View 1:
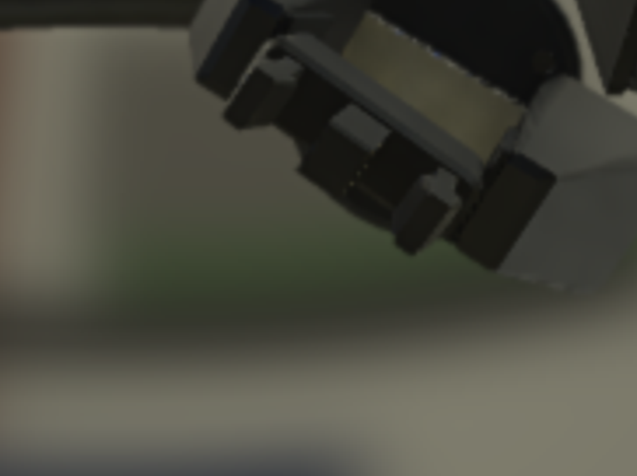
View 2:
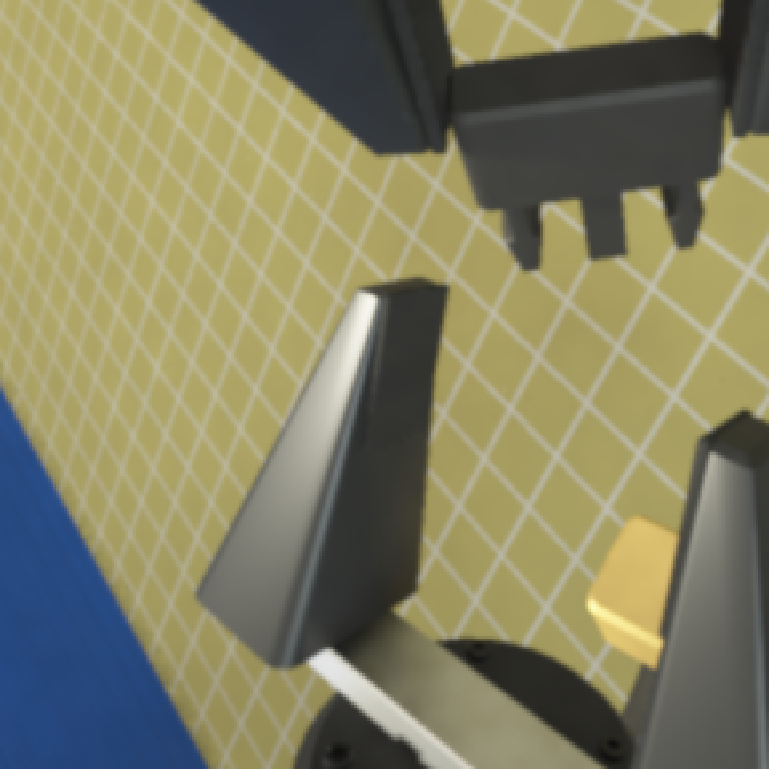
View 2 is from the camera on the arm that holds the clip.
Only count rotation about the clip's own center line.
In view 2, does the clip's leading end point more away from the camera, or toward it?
away
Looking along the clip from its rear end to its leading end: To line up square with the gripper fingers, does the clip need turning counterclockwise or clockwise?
clockwise
